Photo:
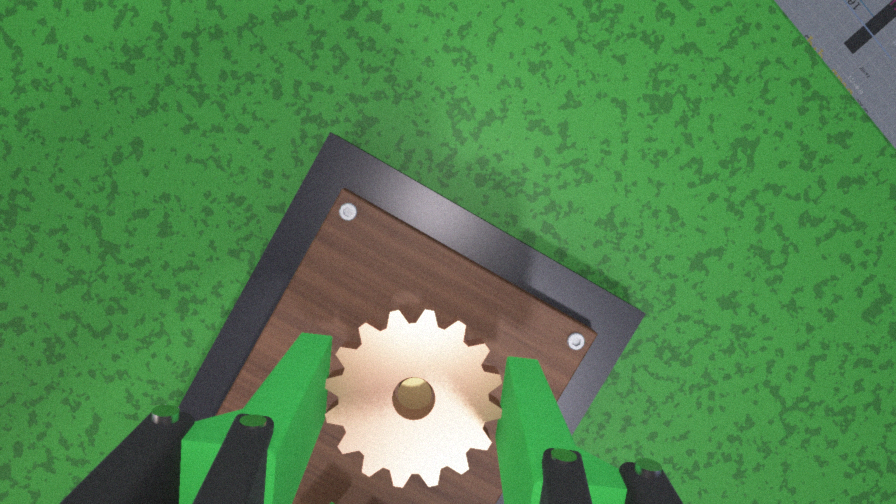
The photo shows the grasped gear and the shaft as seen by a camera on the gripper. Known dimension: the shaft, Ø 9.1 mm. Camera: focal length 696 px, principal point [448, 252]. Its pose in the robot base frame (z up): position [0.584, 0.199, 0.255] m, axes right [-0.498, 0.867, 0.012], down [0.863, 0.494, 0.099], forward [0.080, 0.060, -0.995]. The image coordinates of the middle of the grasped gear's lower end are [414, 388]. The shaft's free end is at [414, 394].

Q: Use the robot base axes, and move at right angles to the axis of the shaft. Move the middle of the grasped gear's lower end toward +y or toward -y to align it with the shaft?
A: +y
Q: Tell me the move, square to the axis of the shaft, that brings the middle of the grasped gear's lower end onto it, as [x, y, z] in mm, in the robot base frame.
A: [1.9, 0.9, 0.0]
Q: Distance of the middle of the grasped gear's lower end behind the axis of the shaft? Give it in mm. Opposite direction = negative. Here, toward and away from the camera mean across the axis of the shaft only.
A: -2.1
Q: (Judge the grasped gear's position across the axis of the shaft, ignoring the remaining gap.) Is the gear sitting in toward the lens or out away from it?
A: in
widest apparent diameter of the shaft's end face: 34 px
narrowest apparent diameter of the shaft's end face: 33 px
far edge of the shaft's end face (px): [412, 410]
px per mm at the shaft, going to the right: 3.7
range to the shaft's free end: 19.0 cm
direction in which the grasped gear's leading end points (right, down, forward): [-0.02, -0.01, 1.00]
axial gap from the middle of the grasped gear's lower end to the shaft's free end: 2.3 mm
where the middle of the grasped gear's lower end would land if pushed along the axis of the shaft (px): [415, 386]
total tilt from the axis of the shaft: 5°
